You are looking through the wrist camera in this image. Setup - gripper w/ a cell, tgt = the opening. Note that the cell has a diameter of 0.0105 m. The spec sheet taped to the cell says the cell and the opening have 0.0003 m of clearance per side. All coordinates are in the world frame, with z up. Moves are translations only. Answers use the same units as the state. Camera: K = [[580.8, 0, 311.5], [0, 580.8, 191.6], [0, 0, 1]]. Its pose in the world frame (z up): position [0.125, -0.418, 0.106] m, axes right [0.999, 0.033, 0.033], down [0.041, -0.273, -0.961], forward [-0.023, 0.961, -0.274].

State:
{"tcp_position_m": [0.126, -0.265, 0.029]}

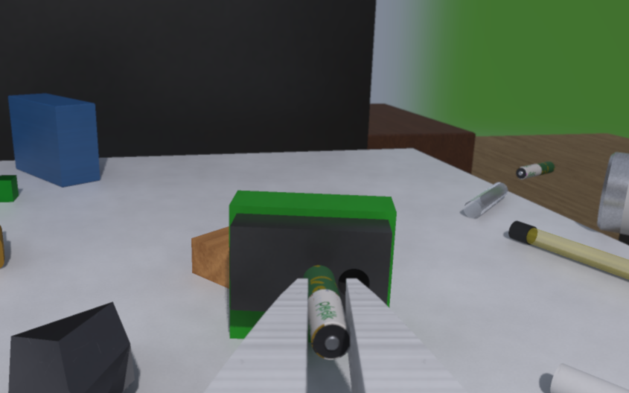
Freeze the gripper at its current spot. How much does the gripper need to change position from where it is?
[0.000, 0.000, 0.000]
